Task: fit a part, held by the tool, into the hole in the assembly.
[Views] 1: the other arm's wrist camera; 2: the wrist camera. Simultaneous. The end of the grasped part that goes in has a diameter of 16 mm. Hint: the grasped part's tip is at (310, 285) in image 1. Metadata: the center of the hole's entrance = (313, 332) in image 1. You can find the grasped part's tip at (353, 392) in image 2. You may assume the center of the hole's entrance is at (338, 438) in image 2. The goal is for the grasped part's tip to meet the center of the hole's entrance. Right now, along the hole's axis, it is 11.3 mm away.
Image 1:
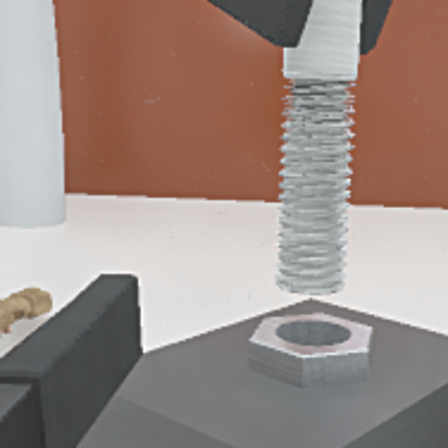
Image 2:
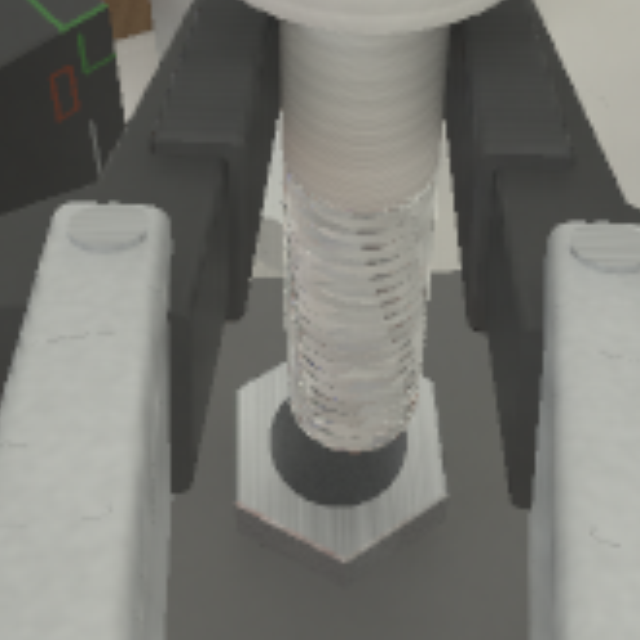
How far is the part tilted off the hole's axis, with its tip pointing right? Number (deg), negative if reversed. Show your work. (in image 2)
Tip at (353, 392)
50 mm back along its center line: (361, 117)
If it were straight, that would be at (361, 117)
The difference has a component of 0.0 px left
At about 10.41 px/mm, that's 0.0 / 10.41 = 0.0 mm
Its back end leans asin(0.0 / 50) = 0° that way
Answer: 0
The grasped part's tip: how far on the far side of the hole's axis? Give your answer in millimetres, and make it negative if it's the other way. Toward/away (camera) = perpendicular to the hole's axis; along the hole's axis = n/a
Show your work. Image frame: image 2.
Image 2: tip at (353, 392), hole at (338, 438)
Image 1: tip at (310, 285), hole at (313, 332)
Let g be the gap along the axis, d the offset away from image 2's camera, and s the offset to the right in image 2
s ≈ 1.7 mm
In image 2 it looks 5.2 mm out along the axis: 0.47 g + 0.88 d - 0.01 s = 5.2
In image 1 it looks 10.3 mm out along the axis: 0.94 g - 0.22 d - 0.25 s = 10.3
Solving: g = 11.4 mm, d = -0.1 mm
Answer: -0.1
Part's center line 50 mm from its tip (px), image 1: (321, 53)
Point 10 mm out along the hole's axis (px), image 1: (315, 289)
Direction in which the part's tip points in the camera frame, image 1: [-0.06, 0.98, 0.21]
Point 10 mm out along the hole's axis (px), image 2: (339, 397)
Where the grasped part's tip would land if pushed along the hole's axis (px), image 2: (352, 440)
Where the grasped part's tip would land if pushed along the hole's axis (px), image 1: (307, 334)
